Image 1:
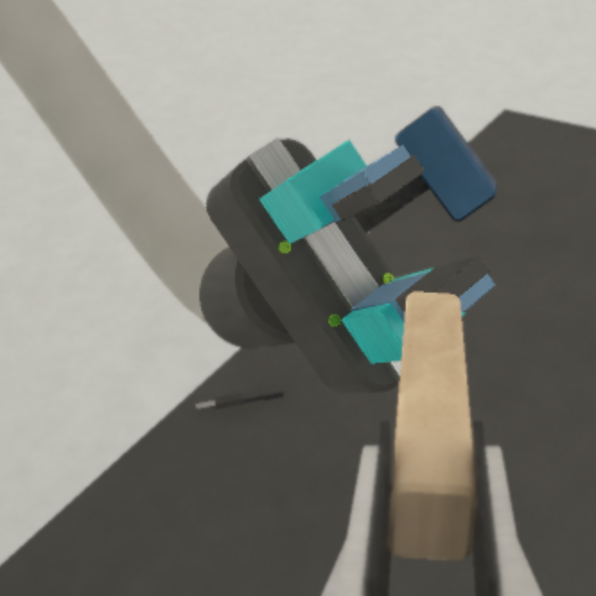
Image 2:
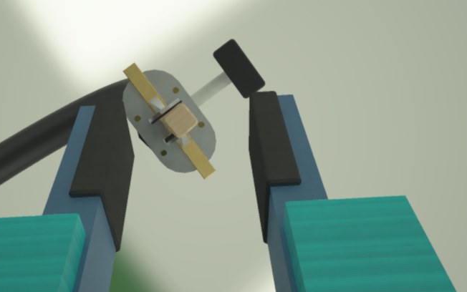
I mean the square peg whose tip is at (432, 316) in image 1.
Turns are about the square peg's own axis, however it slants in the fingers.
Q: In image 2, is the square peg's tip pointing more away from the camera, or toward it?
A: toward
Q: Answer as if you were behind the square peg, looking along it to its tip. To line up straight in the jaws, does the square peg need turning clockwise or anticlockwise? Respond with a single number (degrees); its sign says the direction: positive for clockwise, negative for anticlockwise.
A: -4
